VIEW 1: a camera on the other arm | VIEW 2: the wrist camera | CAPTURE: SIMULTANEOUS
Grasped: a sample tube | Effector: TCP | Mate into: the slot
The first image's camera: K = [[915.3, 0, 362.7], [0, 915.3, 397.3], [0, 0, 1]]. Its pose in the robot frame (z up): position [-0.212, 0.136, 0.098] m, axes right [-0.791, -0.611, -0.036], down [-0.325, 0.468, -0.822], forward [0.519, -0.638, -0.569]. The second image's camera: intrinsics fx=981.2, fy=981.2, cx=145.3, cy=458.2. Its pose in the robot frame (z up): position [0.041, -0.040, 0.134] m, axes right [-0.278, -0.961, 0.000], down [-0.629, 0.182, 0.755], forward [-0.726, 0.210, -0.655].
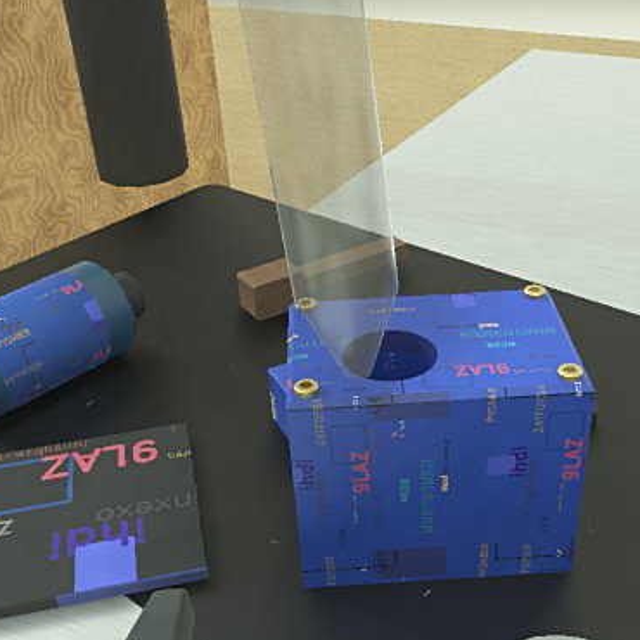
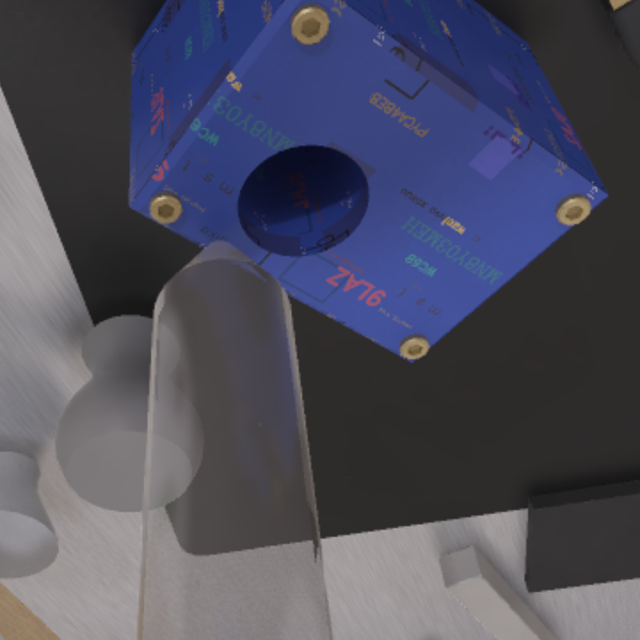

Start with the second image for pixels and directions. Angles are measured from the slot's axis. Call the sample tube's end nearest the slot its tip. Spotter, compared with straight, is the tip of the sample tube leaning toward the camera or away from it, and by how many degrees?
Away from the camera, 7°

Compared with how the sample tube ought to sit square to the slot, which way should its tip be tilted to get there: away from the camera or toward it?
Toward it

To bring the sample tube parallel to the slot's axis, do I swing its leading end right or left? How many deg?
Left, 1 degree

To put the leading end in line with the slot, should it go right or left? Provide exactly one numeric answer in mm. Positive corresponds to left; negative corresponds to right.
-18.2

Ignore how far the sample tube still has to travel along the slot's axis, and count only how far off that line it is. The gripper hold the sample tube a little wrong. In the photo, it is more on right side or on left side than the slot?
Left side

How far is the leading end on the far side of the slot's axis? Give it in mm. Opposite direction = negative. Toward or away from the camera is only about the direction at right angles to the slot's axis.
5.5

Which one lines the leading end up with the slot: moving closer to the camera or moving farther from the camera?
Closer
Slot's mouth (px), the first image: (389, 354)
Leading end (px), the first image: (359, 373)
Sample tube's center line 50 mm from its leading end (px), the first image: (330, 188)
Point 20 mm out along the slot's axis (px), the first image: (388, 291)
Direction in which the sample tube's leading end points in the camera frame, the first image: [0.13, 0.85, 0.50]
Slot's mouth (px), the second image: (302, 203)
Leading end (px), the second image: (219, 254)
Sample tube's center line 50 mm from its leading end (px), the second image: (225, 406)
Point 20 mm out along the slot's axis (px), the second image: (313, 264)
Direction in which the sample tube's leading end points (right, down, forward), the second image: [0.04, -0.67, 0.74]
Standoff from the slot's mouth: 5.2 mm
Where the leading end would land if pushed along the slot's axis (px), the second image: (218, 239)
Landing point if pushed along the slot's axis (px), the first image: (359, 390)
